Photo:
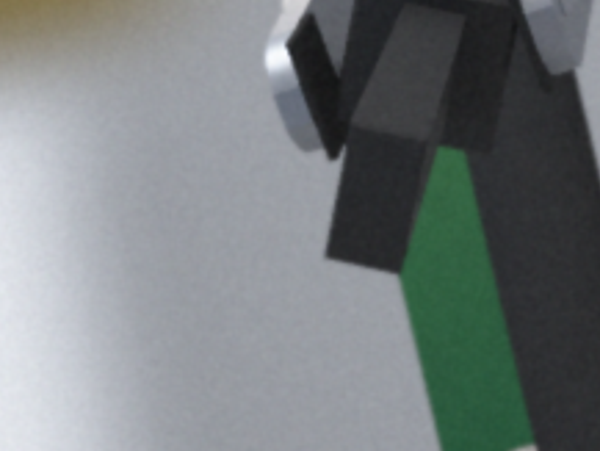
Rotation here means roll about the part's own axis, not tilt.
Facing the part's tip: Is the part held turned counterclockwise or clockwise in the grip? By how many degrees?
31 deg clockwise
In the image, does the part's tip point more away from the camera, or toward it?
toward
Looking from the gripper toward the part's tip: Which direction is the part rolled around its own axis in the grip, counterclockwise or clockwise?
counterclockwise
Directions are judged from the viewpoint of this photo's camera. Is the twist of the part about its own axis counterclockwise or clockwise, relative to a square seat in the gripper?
clockwise
